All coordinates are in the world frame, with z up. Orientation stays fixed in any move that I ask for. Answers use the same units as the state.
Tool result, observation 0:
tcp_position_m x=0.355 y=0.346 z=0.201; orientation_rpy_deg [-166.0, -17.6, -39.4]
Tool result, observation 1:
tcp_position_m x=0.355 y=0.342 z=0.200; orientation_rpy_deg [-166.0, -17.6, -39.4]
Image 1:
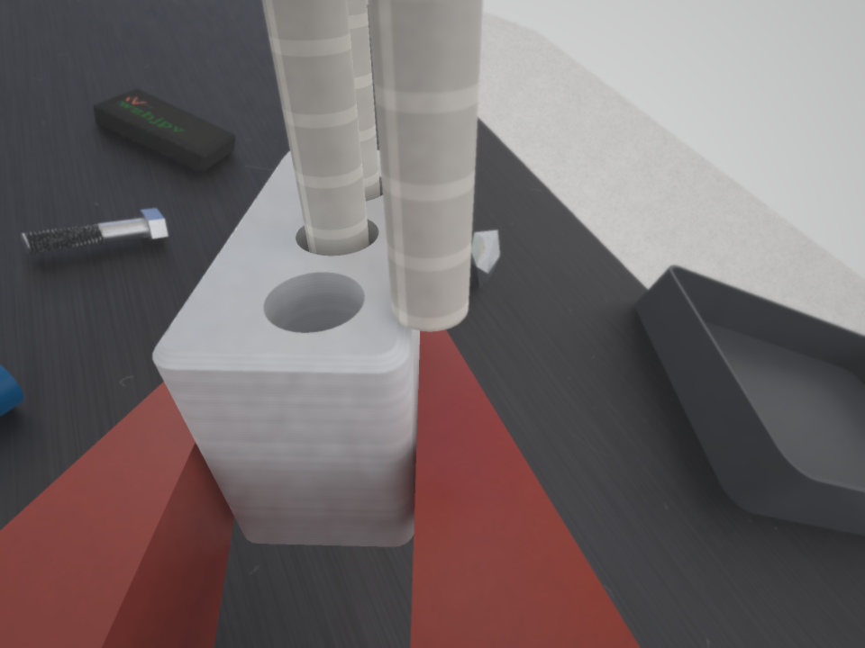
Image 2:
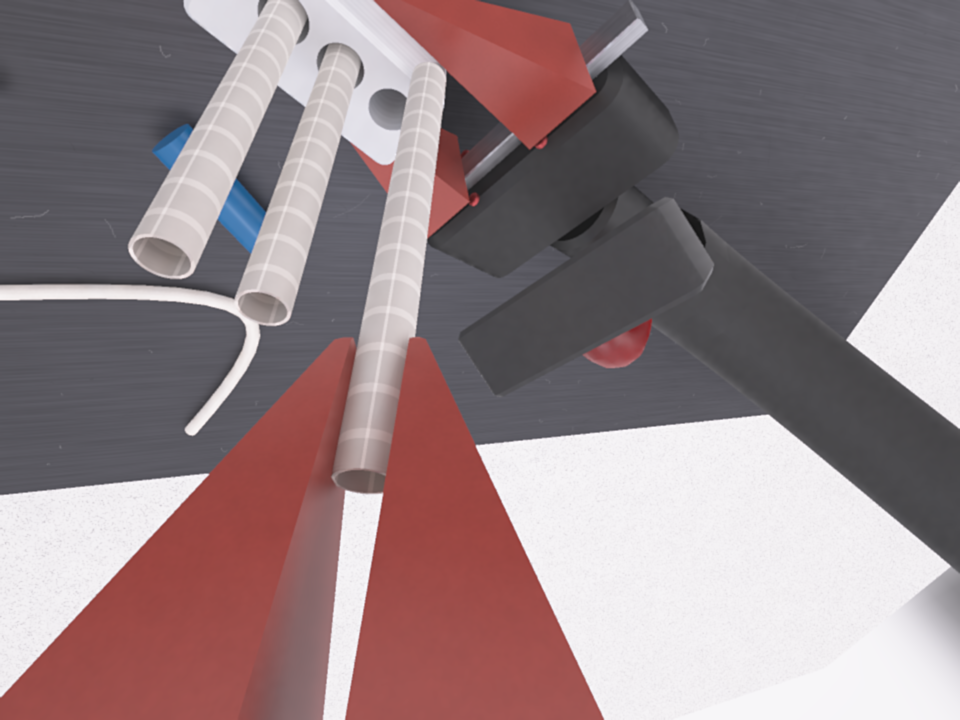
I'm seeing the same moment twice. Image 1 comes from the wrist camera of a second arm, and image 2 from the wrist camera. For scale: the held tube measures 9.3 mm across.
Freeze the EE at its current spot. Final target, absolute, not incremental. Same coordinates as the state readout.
x=0.355 y=0.342 z=0.200

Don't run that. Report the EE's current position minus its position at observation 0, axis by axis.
x=0.000 y=-0.004 z=-0.001
